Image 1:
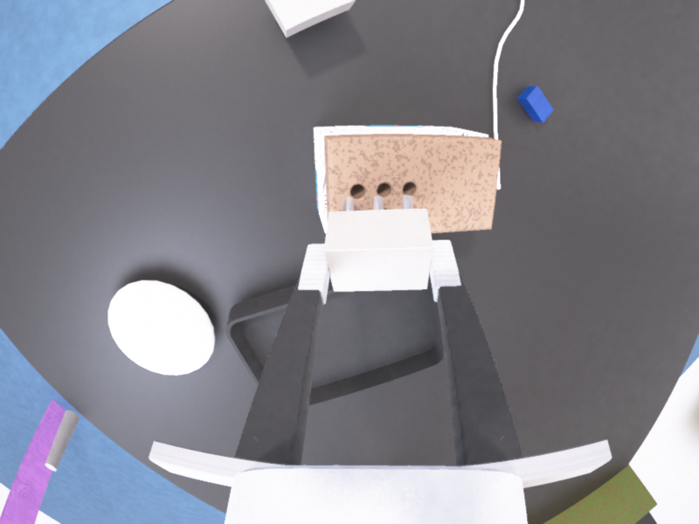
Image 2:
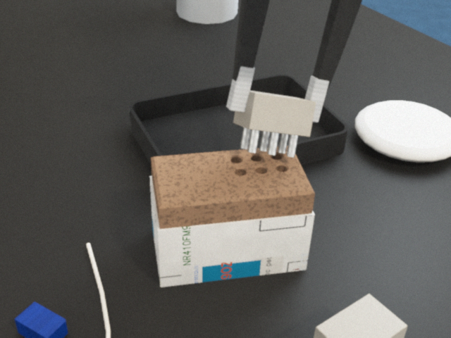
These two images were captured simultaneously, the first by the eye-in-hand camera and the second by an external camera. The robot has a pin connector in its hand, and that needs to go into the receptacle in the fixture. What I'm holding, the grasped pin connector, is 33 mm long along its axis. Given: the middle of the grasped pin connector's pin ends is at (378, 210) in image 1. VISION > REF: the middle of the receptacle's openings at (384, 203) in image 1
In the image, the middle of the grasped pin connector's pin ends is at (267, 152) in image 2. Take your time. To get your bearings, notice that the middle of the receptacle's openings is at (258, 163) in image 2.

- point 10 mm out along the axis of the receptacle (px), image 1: (390, 210)
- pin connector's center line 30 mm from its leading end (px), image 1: (379, 265)
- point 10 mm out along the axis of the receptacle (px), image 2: (260, 149)
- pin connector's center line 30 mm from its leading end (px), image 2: (276, 100)
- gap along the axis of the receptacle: 6.7 mm
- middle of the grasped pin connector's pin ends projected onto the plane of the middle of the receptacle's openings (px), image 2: (266, 161)
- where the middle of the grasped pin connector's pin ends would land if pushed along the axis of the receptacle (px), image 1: (374, 206)
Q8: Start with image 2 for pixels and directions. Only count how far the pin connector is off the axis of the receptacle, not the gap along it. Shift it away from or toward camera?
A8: Toward
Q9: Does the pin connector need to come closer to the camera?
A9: Yes.
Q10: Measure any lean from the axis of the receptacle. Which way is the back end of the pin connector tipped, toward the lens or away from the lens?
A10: Away from the lens
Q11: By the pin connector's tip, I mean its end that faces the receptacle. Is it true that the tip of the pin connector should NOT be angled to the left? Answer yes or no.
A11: yes
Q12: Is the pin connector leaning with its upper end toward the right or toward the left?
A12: Its upper end is leaning toward the right.
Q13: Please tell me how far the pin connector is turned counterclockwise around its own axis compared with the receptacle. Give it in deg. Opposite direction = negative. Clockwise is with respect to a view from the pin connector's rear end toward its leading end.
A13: 6
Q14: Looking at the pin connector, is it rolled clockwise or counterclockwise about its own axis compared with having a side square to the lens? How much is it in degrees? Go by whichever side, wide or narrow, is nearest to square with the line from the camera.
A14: counterclockwise, 25°
